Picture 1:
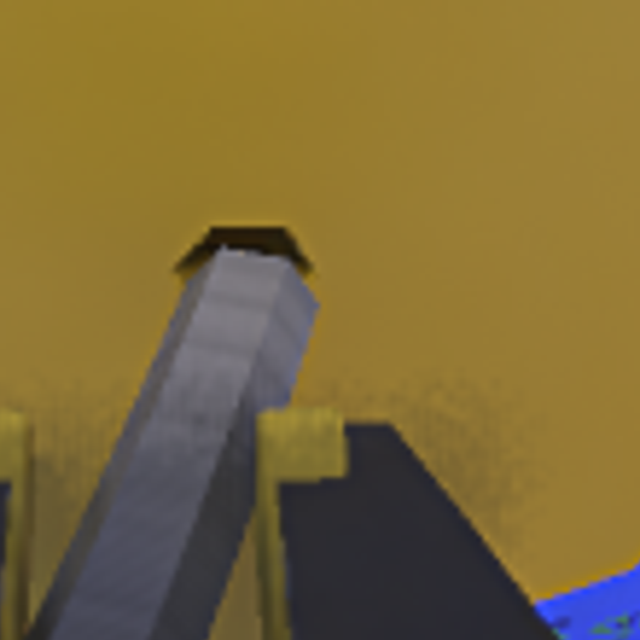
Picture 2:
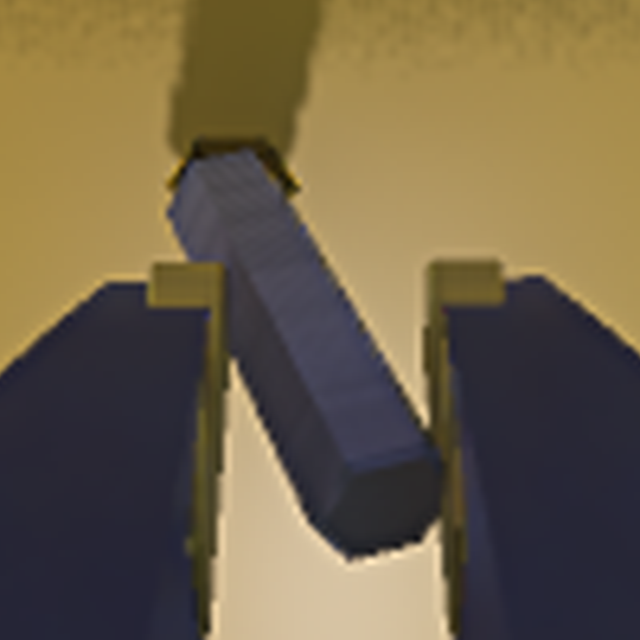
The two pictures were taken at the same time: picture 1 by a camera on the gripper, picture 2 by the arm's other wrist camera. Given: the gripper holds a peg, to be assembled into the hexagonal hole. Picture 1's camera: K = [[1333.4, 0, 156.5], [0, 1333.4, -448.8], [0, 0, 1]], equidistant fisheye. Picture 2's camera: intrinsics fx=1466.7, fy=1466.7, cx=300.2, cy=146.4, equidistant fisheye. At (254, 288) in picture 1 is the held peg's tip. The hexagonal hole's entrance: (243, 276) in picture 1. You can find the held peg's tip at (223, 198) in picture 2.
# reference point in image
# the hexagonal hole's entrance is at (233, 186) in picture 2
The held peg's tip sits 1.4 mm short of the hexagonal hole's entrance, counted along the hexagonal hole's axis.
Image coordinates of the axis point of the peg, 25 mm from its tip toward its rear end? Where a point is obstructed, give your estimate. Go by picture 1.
(143, 575)
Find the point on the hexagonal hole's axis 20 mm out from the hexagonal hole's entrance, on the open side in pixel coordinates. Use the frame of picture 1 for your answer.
(267, 483)
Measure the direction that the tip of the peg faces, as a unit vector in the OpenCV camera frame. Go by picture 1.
[0.30, -0.26, 0.92]
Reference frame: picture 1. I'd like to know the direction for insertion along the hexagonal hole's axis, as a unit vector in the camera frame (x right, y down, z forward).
[-0.02, -0.16, 0.99]
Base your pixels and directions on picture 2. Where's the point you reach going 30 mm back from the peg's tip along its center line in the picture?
(354, 444)
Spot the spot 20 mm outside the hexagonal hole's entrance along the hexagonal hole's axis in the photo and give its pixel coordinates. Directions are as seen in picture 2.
(218, 368)
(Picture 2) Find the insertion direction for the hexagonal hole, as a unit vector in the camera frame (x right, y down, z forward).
[0.01, -0.59, 0.81]
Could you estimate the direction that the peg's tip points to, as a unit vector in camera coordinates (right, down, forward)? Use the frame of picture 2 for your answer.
[-0.30, -0.47, 0.83]
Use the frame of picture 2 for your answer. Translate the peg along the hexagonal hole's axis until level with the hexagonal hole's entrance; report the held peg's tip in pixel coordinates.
(224, 186)
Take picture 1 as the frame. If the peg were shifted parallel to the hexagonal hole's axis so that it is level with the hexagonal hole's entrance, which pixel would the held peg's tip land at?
(253, 275)
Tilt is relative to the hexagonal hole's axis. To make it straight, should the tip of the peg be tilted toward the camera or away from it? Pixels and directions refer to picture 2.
The tip should be tilted 8° toward the camera.
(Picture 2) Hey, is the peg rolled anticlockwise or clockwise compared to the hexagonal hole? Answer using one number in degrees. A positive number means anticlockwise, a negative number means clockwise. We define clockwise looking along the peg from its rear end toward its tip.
2
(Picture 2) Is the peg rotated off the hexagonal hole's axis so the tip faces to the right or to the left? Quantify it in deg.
Left, 18°
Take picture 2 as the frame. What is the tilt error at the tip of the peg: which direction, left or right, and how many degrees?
Left, 18°
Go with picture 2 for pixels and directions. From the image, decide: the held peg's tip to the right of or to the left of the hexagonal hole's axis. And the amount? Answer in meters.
Left, 0.001 m
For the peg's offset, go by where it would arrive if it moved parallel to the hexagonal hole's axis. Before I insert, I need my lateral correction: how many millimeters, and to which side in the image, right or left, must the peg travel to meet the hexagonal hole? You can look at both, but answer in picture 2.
1 mm, right
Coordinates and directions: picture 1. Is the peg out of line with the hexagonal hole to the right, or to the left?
right
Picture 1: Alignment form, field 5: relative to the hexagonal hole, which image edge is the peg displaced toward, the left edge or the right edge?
Right edge
